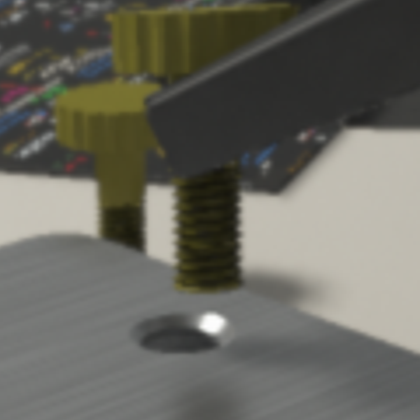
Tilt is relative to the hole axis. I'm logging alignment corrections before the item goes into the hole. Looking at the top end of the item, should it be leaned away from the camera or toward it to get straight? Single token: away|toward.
toward
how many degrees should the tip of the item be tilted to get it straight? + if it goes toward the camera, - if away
-10°
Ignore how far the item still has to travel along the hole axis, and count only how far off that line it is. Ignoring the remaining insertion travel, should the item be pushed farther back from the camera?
Yes.
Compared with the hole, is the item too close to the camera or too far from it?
Too close
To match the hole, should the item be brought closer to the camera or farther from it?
Farther
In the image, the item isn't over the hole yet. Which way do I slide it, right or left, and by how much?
Left, 3 mm
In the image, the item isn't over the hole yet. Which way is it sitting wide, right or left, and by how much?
Right, 3 mm
